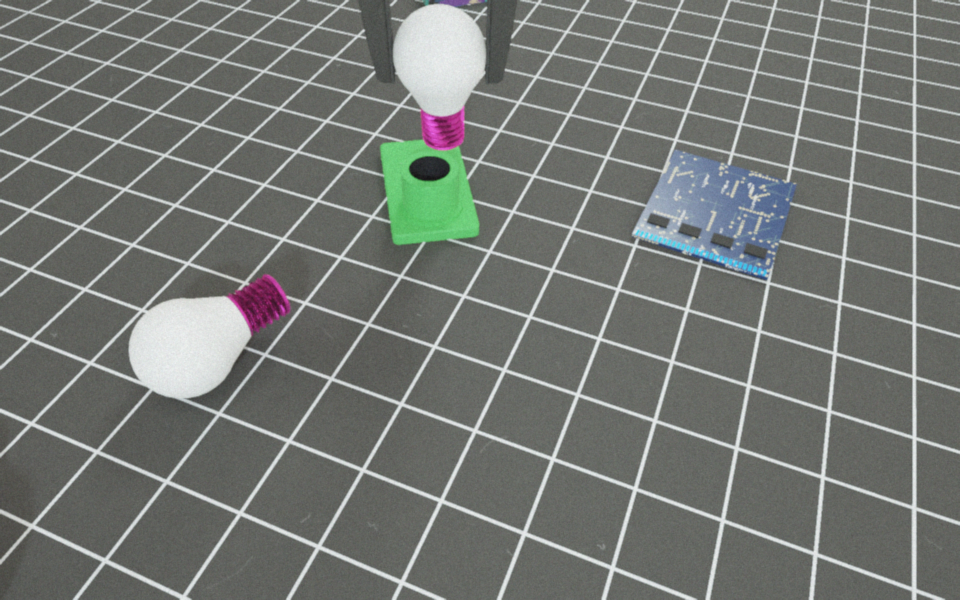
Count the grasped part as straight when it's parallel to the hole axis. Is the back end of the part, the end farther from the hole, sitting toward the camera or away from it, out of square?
Toward the camera
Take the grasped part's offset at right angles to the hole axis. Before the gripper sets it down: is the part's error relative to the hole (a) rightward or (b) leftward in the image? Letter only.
a
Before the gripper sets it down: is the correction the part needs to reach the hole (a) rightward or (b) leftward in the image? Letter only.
b
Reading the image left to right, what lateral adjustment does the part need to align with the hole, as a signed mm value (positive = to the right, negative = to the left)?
-6.1 mm
